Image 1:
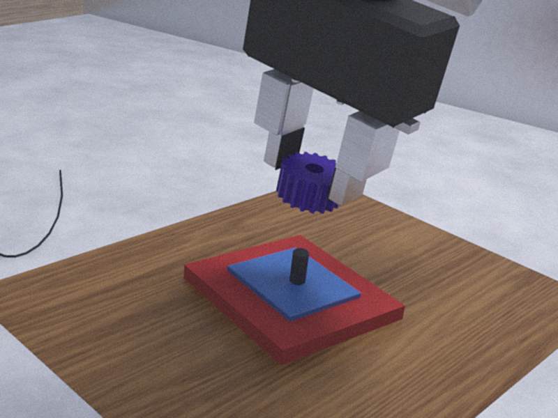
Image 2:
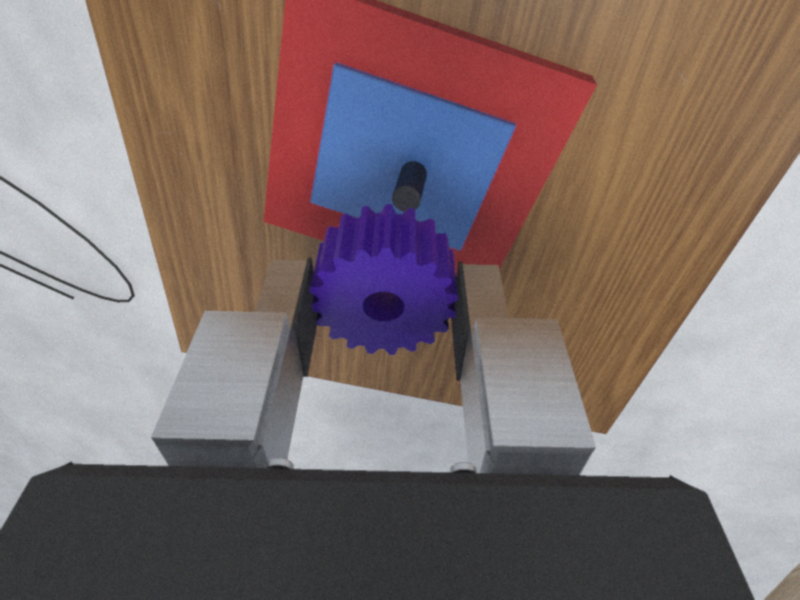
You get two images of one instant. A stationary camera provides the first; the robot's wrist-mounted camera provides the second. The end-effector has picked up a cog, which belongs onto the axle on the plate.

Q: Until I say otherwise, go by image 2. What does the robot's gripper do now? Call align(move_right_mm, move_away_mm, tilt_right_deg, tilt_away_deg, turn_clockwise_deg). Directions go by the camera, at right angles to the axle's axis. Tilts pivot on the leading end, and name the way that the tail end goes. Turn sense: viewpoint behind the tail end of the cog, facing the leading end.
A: align(0.7, 0.6, -8, -1, 0)

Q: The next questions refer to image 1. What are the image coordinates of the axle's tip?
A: (301, 251)

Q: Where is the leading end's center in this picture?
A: (308, 195)

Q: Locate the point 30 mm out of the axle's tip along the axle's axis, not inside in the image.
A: (306, 212)

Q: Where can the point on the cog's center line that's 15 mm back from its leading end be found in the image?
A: (312, 176)

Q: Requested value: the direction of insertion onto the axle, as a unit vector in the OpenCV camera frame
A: [-0.10, 0.90, 0.42]

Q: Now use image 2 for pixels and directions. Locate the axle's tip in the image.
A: (405, 200)

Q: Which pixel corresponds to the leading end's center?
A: (386, 261)

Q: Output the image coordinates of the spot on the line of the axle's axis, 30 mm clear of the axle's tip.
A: (393, 243)

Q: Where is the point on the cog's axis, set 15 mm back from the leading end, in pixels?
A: (384, 292)

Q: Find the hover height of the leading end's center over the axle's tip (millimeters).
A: 42.0

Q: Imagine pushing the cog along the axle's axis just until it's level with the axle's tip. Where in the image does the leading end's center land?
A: (404, 199)

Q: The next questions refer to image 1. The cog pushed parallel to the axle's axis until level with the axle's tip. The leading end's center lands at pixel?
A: (301, 250)

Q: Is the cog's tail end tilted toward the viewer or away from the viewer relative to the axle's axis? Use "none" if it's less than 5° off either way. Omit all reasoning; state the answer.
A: Toward

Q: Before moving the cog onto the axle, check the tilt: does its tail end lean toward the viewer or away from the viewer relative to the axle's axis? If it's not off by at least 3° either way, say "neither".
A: Toward
